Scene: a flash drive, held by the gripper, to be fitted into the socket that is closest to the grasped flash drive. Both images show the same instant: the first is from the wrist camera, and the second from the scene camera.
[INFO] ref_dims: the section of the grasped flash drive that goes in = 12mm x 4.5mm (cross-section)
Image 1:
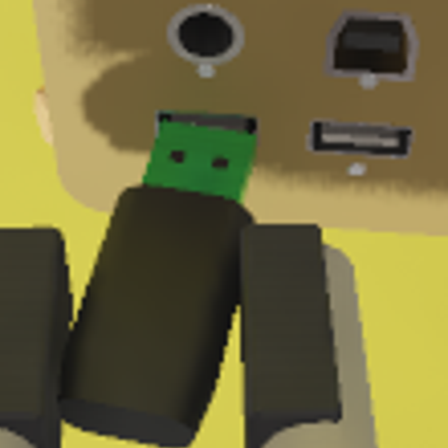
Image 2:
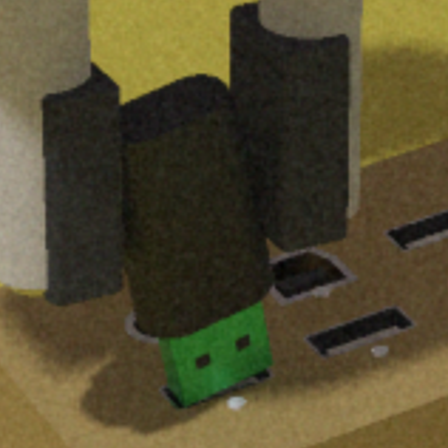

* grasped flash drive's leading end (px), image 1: (209, 138)
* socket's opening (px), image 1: (206, 129)
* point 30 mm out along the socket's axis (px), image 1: (180, 320)
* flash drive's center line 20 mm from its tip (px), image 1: (171, 265)
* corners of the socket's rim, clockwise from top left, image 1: (157, 112), (256, 118), (255, 145), (159, 139)
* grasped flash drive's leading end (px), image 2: (221, 376)
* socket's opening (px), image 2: (216, 382)
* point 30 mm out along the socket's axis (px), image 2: (197, 169)
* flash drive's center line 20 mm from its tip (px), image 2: (194, 250)
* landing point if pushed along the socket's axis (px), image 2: (222, 383)
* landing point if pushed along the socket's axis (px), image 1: (210, 132)

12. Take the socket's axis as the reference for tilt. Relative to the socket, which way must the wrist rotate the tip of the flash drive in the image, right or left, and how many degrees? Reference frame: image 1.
Left, 7 degrees

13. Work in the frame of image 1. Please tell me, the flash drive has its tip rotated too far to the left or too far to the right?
Too far to the right.

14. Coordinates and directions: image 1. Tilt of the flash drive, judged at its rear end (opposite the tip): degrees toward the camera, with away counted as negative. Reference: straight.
-5°

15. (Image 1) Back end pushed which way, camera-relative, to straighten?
Toward the camera.

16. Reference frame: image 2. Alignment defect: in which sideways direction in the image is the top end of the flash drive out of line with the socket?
Left

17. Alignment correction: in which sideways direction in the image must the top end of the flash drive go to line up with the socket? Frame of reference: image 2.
Right
